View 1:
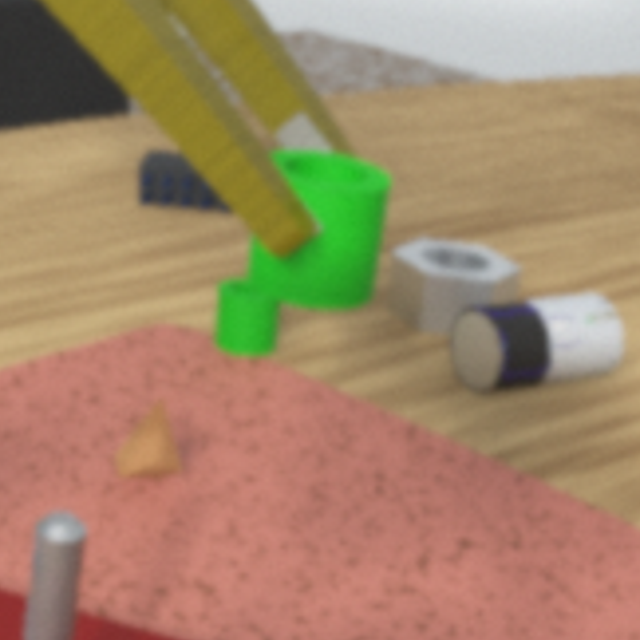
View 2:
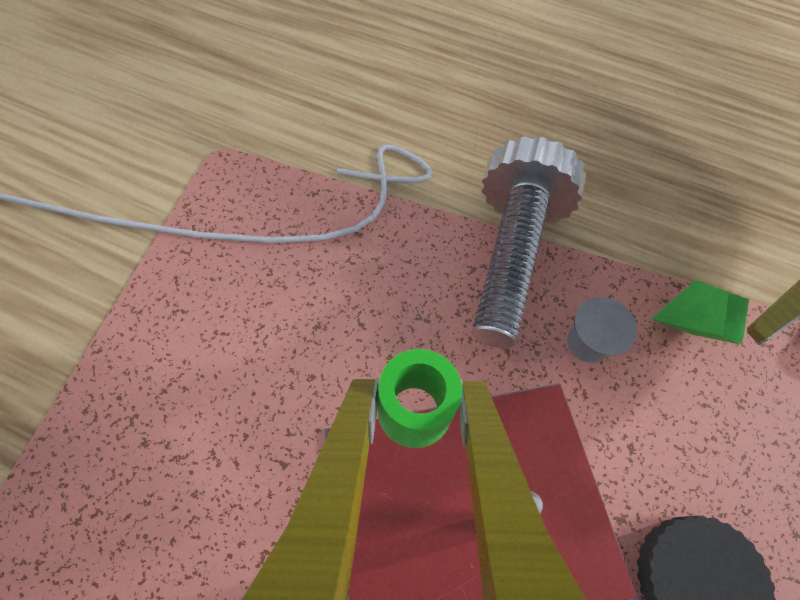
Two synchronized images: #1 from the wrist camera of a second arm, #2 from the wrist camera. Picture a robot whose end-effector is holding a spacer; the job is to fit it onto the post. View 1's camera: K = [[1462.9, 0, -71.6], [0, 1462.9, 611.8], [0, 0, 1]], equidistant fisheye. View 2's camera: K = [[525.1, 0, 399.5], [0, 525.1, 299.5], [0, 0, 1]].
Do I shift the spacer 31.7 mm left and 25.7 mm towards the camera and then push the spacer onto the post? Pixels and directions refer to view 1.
Yes. It's already straight, so go ahead.
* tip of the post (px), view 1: [62, 518]
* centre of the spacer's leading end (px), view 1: [310, 285]
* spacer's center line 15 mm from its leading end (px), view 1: [323, 192]
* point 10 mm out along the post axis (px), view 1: [68, 458]
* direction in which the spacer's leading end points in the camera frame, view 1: [-0.02, 0.82, 0.58]
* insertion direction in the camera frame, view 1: [-0.05, 0.83, 0.55]
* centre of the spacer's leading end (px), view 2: [414, 410]
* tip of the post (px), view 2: [531, 503]
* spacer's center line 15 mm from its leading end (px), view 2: [419, 392]
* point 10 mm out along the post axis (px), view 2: [539, 498]
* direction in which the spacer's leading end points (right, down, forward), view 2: [-0.05, 0.47, 0.88]
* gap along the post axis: 32.3 mm
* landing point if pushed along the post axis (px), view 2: [410, 440]
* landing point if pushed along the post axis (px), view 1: [277, 472]
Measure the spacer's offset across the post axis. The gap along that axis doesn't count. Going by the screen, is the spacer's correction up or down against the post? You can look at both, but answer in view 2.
The correction is down on the screen.
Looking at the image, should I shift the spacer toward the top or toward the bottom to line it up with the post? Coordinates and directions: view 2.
Shift it toward the bottom of the image.
